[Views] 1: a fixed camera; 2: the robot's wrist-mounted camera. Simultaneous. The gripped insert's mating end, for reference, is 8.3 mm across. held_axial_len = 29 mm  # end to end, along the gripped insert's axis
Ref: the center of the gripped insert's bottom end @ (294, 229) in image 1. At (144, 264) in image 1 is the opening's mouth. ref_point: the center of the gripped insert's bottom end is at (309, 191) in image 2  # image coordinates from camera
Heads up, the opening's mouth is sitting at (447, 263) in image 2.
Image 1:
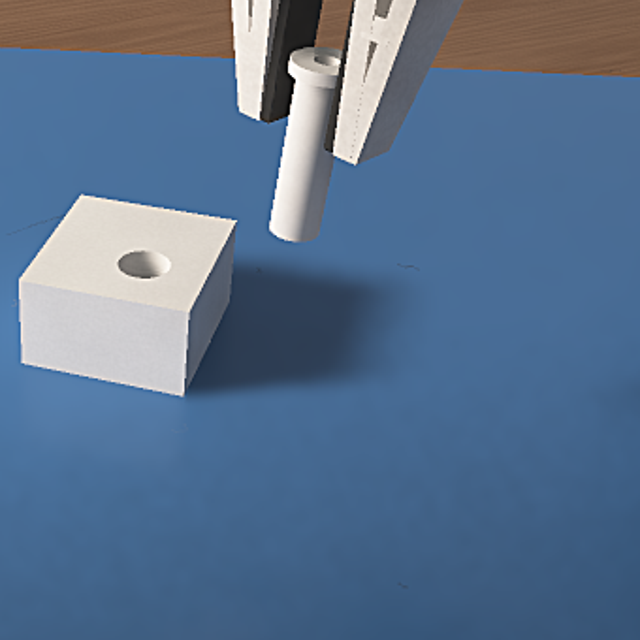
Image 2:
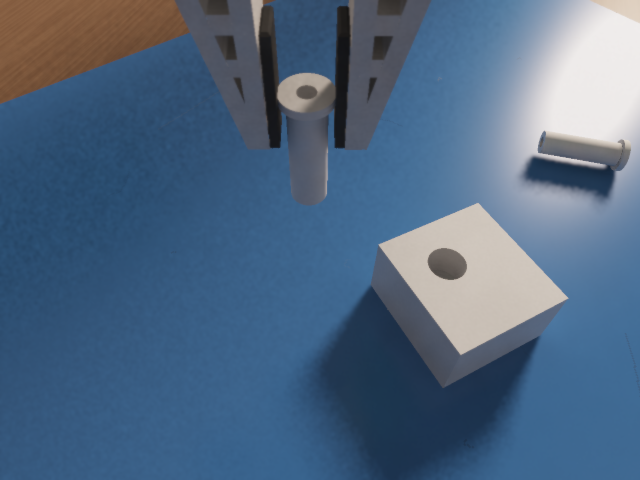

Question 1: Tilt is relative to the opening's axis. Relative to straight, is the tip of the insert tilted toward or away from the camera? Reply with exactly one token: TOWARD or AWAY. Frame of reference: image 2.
AWAY
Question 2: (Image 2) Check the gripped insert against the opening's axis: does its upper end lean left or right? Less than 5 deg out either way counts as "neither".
neither
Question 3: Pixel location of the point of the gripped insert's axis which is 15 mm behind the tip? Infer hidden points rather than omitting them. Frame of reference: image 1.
(310, 144)
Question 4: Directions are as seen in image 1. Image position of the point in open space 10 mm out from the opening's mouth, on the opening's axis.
(145, 218)
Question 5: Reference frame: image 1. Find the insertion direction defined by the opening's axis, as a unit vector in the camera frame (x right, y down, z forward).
[0.01, 0.75, 0.66]
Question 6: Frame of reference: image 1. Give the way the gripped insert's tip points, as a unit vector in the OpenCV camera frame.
[-0.06, 0.76, 0.65]
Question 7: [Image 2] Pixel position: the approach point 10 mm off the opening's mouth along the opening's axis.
(456, 240)
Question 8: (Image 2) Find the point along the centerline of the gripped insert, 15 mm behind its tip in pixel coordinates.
(307, 144)
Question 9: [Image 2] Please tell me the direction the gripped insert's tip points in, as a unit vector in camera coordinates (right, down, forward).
[0.00, 0.57, 0.82]
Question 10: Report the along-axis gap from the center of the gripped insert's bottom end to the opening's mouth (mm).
23.9
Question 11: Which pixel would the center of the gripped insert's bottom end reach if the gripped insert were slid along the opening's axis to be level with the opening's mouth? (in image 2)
(307, 253)
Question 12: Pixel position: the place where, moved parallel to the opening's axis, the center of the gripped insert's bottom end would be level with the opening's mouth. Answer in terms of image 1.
(279, 348)
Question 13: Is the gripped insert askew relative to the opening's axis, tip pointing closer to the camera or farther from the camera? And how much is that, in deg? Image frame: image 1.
1 deg closer
